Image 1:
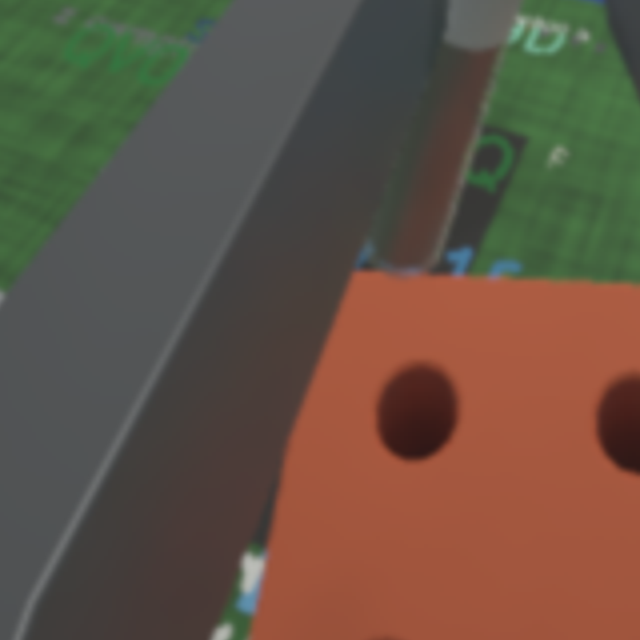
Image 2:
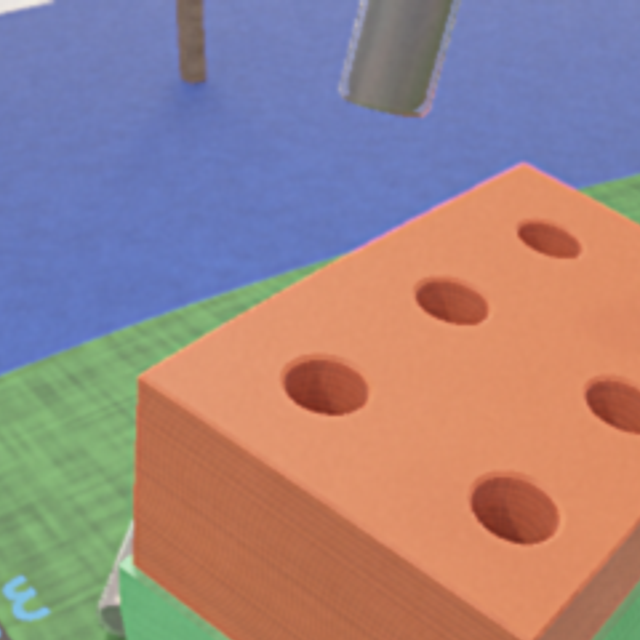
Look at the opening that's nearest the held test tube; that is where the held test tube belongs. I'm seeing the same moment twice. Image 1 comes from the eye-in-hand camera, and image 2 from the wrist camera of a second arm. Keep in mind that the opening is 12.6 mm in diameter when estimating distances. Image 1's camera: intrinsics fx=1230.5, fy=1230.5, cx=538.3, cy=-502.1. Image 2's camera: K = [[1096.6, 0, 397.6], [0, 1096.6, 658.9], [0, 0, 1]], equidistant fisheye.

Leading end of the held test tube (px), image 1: x=400, y=241
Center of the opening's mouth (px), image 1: x=416, y=410
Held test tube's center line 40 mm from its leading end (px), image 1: x=464, y=29
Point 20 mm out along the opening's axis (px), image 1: x=406, y=342
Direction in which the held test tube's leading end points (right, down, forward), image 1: [-0.24, 0.88, 0.41]
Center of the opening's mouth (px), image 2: x=327, y=383
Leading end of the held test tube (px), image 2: x=382, y=106
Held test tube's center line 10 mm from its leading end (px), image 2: x=403, y=28
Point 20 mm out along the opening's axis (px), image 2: x=351, y=269
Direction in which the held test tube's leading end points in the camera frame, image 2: [-0.25, 0.77, 0.59]
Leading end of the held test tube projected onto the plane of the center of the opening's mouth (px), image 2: x=324, y=377
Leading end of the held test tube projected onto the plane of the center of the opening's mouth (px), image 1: x=423, y=402
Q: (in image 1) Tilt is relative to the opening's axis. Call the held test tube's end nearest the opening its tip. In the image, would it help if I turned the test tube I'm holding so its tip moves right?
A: Yes
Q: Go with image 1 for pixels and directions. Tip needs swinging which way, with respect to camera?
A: Away from the camera.
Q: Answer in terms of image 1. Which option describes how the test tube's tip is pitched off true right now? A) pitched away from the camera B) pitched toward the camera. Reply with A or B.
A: B
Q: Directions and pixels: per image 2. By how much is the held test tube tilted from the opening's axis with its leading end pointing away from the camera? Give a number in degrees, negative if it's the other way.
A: -16
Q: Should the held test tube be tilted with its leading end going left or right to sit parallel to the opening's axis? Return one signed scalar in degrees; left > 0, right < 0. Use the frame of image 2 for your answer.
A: -2
